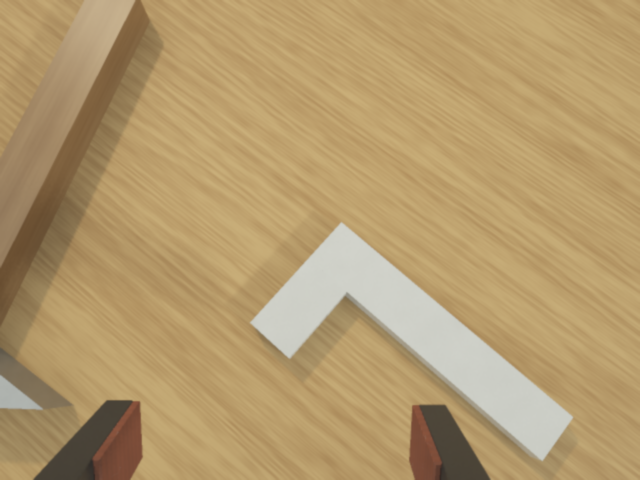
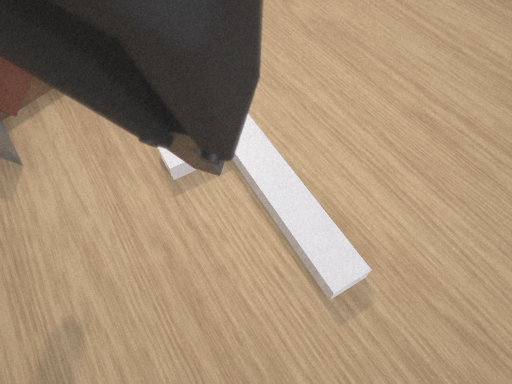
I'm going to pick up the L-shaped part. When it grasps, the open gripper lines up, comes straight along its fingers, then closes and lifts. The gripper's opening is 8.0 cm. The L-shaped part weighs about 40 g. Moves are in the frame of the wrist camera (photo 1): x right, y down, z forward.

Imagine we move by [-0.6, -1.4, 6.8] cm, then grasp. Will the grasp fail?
Yes.
